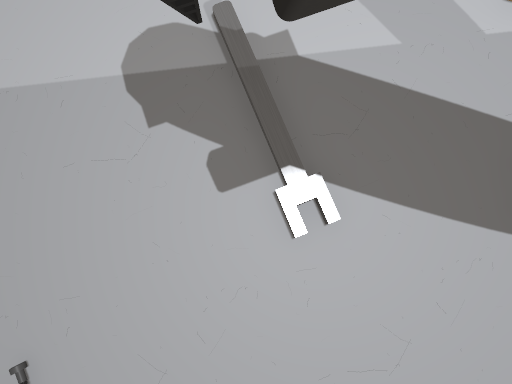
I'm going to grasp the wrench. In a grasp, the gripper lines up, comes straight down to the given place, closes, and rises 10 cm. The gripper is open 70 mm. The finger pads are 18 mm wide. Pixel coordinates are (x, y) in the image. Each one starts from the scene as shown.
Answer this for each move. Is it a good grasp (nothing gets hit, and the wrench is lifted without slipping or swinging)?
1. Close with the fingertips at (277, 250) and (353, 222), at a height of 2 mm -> No.
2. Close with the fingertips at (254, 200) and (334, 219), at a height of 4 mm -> No.
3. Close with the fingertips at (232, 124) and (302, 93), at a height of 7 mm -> Yes.
